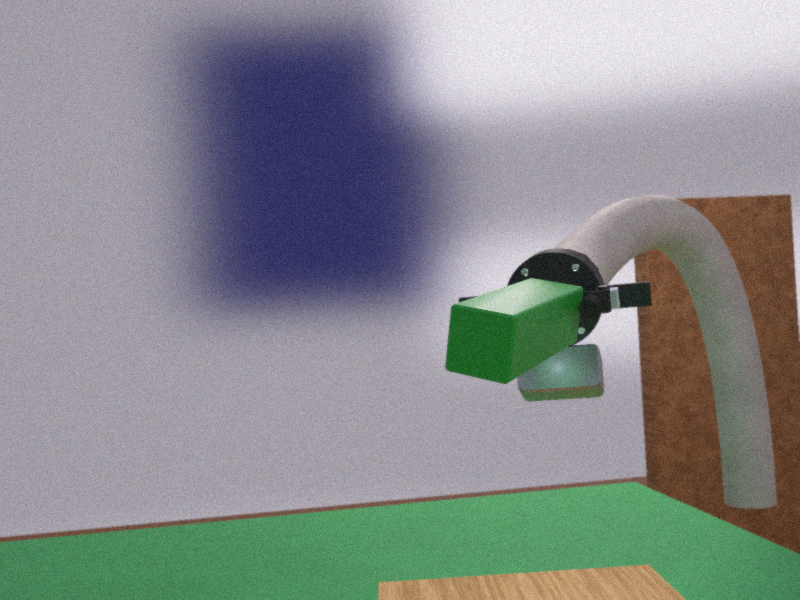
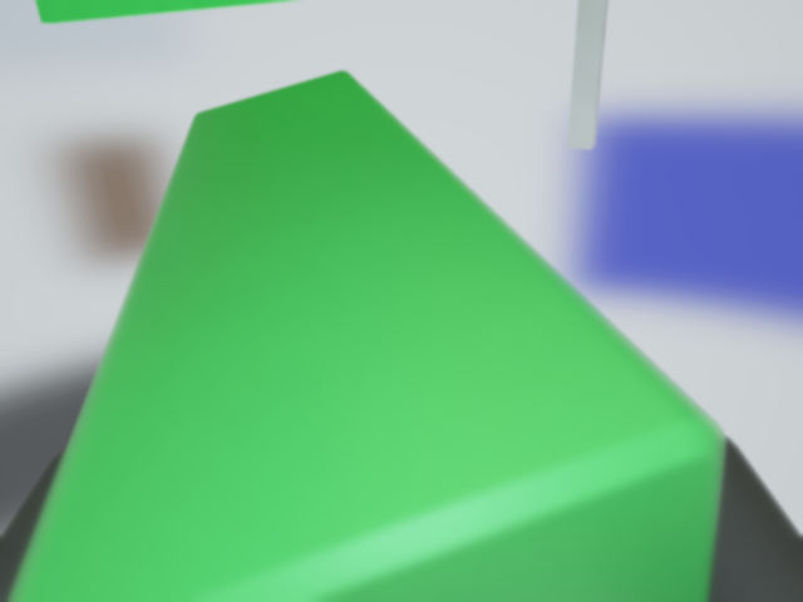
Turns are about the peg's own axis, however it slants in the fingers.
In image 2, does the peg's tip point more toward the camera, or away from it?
away

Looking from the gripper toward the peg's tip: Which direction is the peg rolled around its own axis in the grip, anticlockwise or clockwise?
anticlockwise
